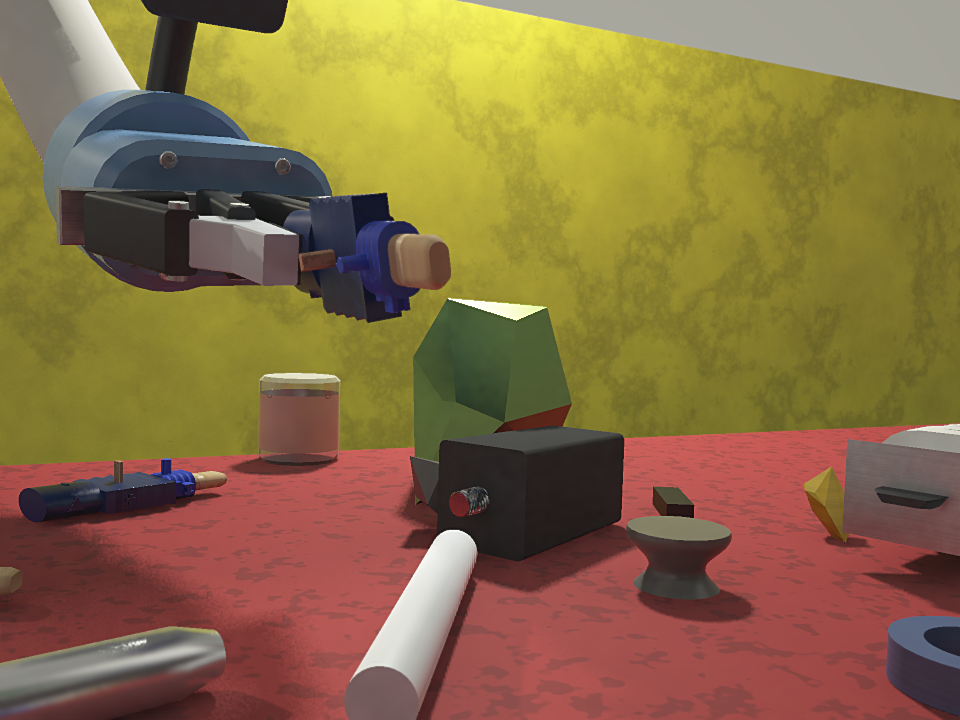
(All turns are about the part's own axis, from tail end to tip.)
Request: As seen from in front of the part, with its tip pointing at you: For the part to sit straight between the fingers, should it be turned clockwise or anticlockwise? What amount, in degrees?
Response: 8° clockwise
